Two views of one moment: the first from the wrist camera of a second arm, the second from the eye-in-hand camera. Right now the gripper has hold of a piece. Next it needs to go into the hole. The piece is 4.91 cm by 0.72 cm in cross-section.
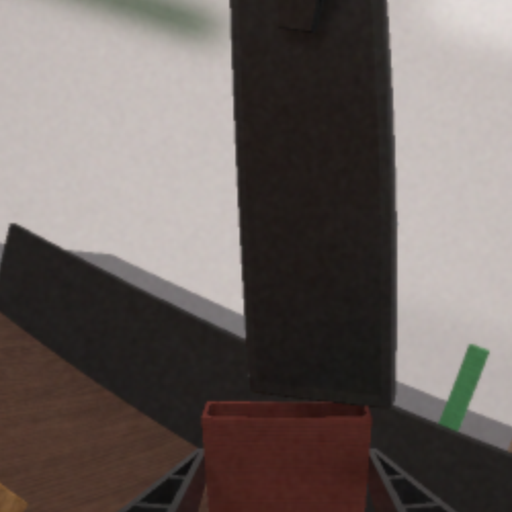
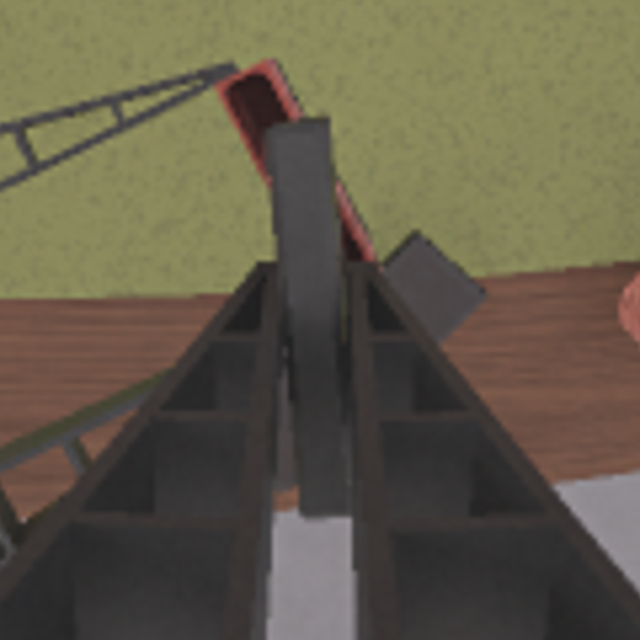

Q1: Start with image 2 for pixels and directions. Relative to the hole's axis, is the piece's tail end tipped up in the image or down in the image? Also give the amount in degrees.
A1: up, 2°
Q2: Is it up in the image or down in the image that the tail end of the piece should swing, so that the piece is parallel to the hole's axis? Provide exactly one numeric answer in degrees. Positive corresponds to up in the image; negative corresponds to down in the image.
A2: -2
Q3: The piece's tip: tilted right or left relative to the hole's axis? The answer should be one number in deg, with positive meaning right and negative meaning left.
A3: 1
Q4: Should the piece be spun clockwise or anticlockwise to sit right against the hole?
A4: anticlockwise
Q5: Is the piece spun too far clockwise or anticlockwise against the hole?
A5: clockwise
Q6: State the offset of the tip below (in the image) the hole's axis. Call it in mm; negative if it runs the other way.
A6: 9.6
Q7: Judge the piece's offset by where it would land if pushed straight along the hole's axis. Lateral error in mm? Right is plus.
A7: 5.5 mm
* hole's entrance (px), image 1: (286, 410)
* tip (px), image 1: (320, 398)
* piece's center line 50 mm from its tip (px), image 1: (316, 247)
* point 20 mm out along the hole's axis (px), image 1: (286, 354)
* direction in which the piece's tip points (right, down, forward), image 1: [0.04, 0.99, 0.16]
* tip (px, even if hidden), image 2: (323, 229)
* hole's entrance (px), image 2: (298, 183)
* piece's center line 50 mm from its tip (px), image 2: (321, 253)
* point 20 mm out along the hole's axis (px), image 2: (296, 192)
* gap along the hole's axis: 4.3 mm
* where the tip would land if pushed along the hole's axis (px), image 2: (323, 227)
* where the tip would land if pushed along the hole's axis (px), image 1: (320, 409)
